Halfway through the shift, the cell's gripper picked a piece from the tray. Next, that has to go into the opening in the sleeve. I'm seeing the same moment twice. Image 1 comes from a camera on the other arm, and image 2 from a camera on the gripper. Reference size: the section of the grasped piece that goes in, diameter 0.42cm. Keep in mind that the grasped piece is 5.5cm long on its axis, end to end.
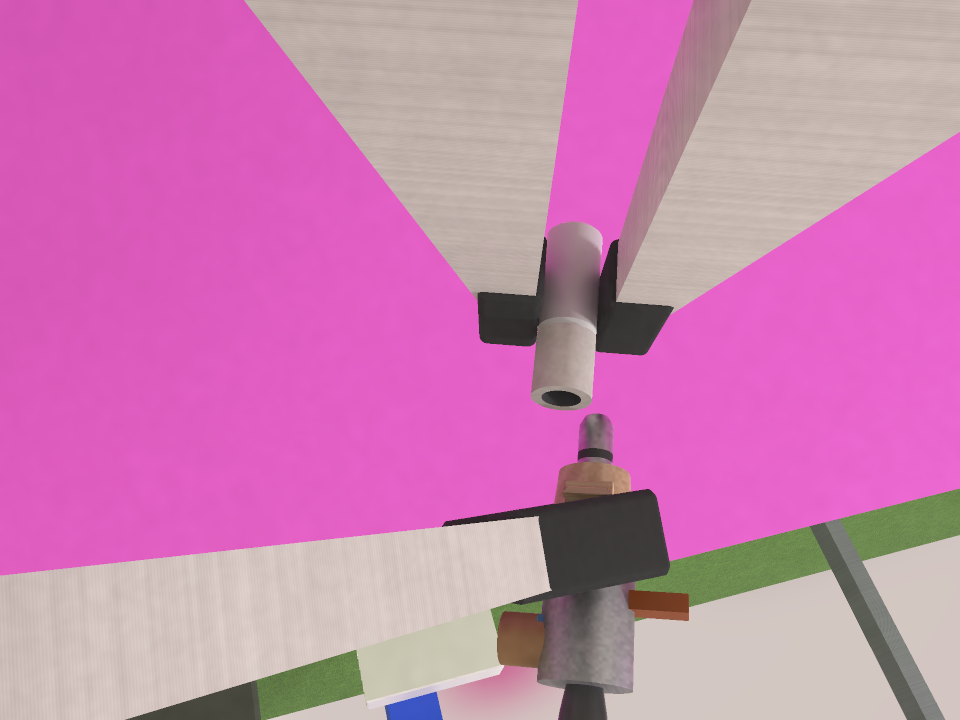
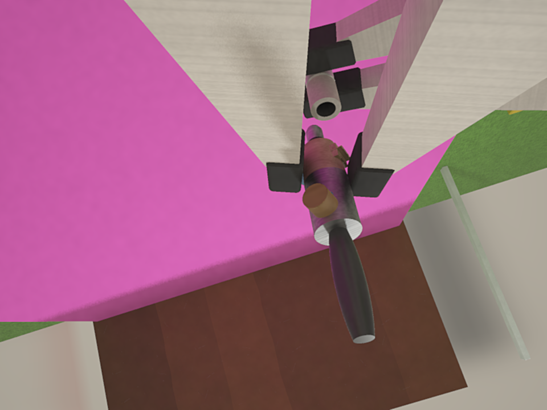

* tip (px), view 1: (597, 418)
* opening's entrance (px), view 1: (561, 398)
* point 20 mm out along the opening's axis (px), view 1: (547, 565)
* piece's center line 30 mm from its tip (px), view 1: (585, 672)
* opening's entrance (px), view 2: (326, 109)
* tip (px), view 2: (313, 129)
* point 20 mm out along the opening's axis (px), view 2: (339, 171)
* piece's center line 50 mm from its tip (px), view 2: (358, 315)
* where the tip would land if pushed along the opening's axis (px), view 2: (313, 128)
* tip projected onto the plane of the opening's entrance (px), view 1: (597, 416)
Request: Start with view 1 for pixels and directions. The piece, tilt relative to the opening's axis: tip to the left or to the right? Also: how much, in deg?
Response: left, 1°
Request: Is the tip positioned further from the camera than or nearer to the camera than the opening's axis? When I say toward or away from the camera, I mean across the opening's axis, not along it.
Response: further
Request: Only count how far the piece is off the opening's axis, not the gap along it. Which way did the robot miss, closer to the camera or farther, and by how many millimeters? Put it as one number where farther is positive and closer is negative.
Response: +4.9 mm
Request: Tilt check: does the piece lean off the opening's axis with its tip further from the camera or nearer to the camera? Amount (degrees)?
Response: further, 2°
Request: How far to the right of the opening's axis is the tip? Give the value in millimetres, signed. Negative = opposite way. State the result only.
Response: 4.5
